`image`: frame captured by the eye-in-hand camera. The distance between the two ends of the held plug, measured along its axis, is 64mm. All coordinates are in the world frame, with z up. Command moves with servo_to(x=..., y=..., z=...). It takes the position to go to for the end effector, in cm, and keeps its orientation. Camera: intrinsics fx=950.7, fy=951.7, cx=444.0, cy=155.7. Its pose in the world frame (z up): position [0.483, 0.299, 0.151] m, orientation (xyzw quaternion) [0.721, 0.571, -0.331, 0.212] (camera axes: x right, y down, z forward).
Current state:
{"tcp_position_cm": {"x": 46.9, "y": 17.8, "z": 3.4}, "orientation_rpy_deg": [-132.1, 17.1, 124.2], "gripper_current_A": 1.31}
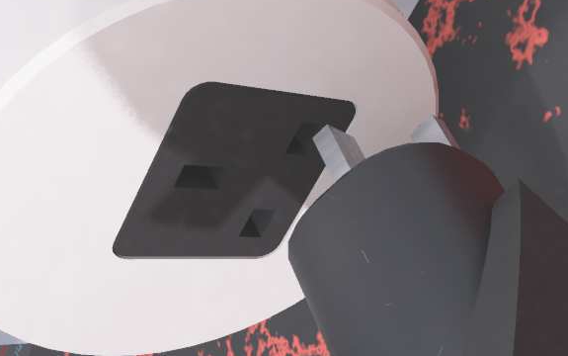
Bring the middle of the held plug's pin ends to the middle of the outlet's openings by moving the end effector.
servo_to(x=47.3, y=16.6, z=5.3)
